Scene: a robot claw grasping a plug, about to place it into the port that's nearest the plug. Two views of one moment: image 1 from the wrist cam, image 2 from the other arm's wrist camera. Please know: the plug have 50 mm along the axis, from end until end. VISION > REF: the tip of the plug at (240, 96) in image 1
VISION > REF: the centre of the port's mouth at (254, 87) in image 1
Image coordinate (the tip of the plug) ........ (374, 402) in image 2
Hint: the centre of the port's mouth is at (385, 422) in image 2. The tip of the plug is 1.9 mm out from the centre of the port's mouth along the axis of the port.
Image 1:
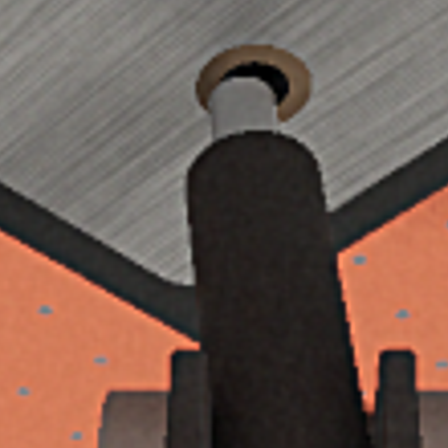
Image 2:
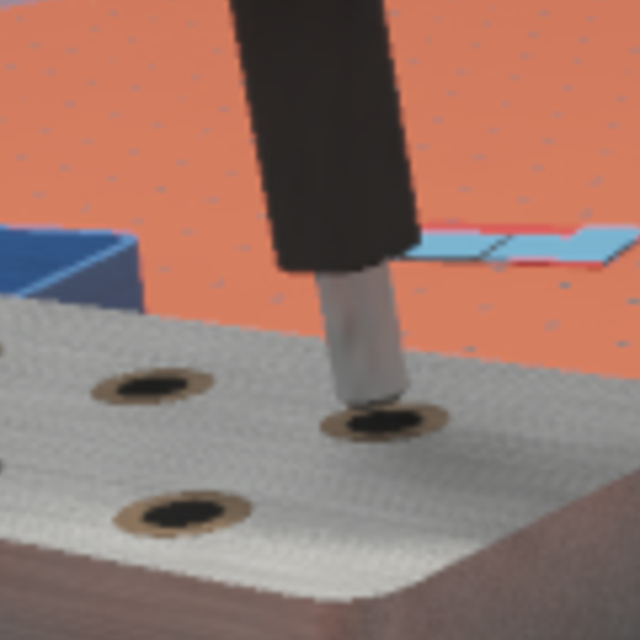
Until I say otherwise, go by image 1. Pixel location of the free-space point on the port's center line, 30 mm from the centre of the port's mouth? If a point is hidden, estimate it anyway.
(270, 371)
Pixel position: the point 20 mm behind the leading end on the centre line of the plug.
(264, 262)
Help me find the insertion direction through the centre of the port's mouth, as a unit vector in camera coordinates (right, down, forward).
[-0.06, -0.85, 0.52]
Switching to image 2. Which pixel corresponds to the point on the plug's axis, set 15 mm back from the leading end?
(339, 198)
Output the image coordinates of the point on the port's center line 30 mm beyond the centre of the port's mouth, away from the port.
(355, 5)
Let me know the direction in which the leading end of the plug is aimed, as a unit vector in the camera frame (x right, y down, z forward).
[0.19, 0.89, 0.41]
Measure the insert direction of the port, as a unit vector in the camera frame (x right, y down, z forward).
[0.09, 0.88, 0.46]
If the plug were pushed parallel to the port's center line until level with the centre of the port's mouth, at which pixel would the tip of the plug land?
(376, 427)
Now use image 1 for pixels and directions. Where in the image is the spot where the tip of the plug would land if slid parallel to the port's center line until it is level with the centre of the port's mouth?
(240, 80)
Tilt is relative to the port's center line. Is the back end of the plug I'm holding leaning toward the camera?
Yes.
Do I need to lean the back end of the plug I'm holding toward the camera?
No.
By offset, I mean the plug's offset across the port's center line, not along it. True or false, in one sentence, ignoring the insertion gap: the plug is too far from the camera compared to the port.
False, it is not too far from the camera.
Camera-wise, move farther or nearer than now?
Farther
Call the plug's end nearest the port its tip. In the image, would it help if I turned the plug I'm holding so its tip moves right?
Yes
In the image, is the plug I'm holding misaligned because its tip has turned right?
No
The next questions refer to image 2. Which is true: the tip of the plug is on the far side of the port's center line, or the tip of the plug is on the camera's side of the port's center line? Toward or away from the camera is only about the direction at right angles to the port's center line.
Camera's side
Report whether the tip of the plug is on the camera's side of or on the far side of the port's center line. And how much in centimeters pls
0.13 cm to the camera's side
